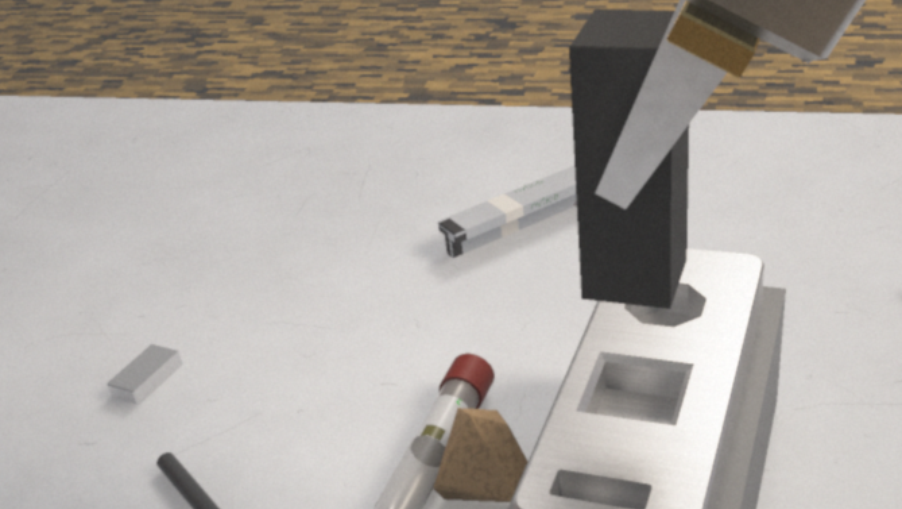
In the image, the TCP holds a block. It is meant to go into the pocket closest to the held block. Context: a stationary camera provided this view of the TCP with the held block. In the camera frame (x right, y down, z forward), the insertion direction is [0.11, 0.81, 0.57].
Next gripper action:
It's lined up and straight, so push it straight in.

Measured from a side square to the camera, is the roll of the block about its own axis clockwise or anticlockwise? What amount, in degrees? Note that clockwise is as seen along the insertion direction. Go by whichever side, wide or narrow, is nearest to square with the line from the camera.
Clockwise, 12.9°

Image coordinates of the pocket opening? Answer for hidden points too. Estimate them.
(636, 387)

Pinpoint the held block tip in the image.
(635, 280)

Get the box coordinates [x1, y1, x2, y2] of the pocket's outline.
[584, 356, 686, 420]

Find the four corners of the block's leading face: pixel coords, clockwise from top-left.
(602, 252), (687, 261), (670, 310), (581, 300)

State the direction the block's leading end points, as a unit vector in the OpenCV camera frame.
[0.11, 0.81, 0.57]

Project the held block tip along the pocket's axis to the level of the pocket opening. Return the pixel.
(636, 387)
